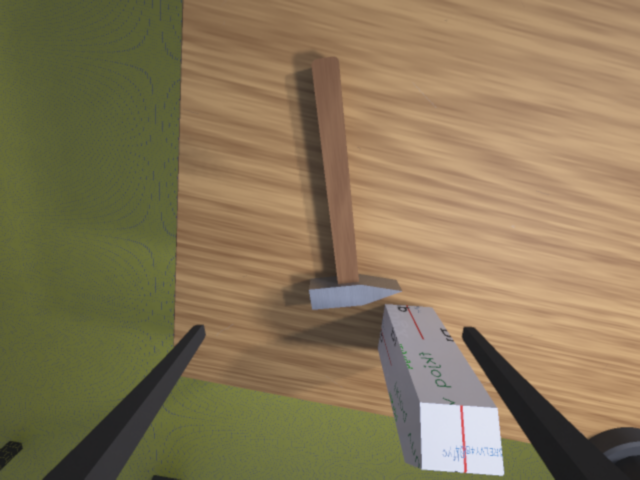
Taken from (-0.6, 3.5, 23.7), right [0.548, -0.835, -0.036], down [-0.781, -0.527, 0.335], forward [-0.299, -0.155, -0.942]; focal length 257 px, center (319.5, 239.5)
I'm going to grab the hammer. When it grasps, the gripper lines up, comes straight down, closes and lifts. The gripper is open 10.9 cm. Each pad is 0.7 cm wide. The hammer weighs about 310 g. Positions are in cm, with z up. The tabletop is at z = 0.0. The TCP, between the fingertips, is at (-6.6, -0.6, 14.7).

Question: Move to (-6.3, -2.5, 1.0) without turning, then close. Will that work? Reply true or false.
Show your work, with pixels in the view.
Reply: Open fingertips: (291, 240) and (408, 239)
Their height above the table: 1.0 cm
Way in: clear.
The fingers overlap it by 0.7 cm from their tips.
Width at the pads: 1.9 cm
Once gripped, the pads press on it head-on.
Weight: about 310 g
Center of mass: (345, 278), 4.1 cm horizontally from the middle of where it's gripped
The pads can hold that.
Answer: true
